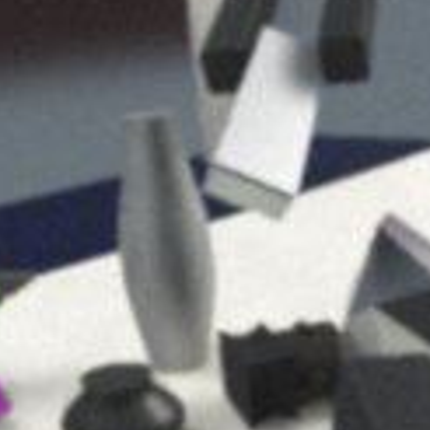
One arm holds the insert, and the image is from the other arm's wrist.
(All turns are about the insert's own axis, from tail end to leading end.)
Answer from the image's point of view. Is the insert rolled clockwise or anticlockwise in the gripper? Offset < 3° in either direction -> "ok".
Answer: Clockwise

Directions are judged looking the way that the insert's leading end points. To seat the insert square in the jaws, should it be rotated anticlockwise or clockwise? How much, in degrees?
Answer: Clockwise, 32°
